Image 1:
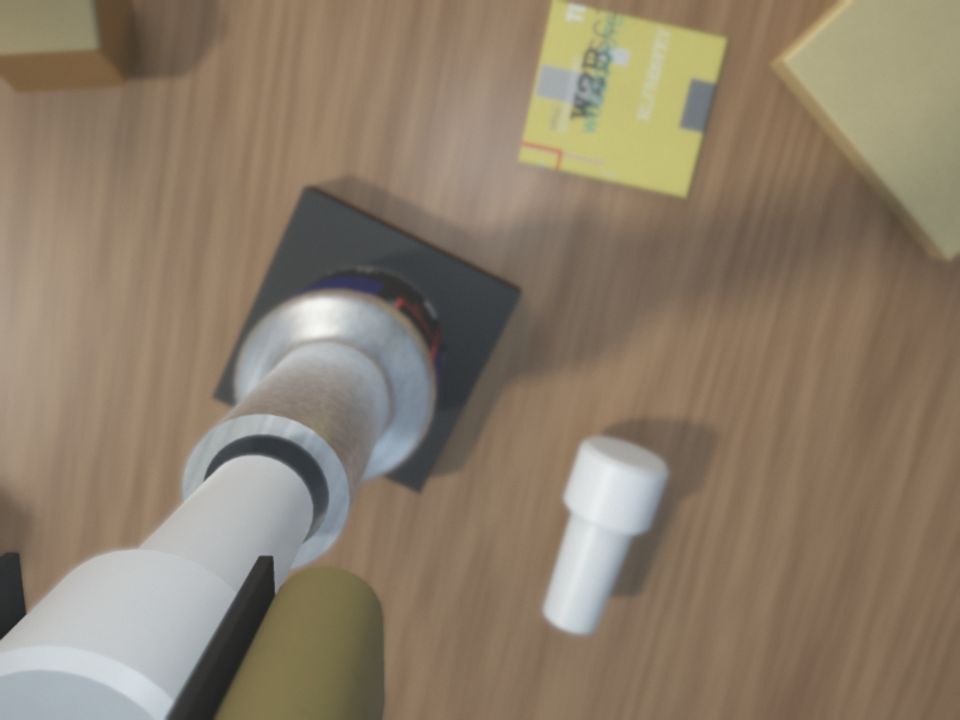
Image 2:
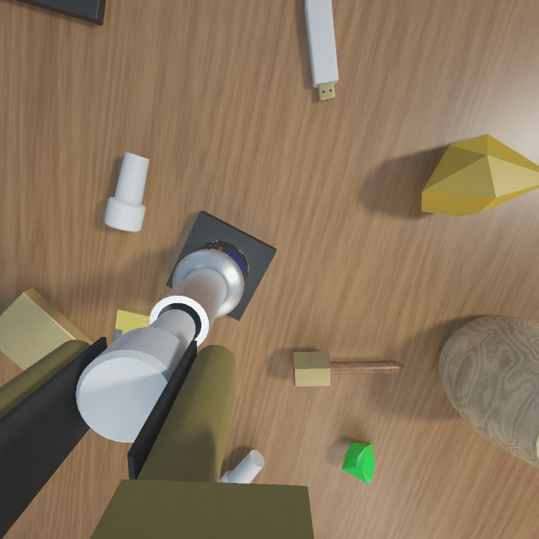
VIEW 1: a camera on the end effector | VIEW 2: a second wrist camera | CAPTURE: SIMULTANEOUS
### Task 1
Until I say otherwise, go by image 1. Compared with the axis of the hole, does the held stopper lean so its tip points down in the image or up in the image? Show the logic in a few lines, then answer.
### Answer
Tip at (259, 506)
30 mm back along its center line: (124, 694)
If it were straight, that would be at (151, 668)
The difference has a component of 28.5 px down in the image
At about 12.38 px/mm, that's 28.5 / 12.38 = 2.3 mm
Its back end leans asin(2.3 / 30) = 4° that way, so its tip points up in the image
Final answer: up
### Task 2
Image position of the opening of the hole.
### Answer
(265, 494)
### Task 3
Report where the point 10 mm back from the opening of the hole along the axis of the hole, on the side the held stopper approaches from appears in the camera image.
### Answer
(240, 533)
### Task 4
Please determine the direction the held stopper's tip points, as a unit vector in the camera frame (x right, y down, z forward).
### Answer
[0.08, -0.30, 0.95]
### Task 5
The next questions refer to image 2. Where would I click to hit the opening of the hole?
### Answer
(179, 324)
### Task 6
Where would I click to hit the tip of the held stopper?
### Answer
(175, 328)
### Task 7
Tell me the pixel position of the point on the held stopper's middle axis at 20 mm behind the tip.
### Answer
(155, 357)
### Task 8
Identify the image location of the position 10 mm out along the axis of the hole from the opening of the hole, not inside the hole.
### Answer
(168, 338)
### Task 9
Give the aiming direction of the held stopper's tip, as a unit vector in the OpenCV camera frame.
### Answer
[-0.07, -0.15, 0.99]
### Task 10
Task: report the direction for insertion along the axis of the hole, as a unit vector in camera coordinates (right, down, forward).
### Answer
[0.01, -0.22, 0.97]
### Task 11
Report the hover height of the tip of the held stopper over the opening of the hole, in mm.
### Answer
3.2
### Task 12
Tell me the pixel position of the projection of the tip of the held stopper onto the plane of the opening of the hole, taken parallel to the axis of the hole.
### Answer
(178, 324)
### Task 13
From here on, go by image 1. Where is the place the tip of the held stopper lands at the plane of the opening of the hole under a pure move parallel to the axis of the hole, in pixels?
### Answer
(266, 494)
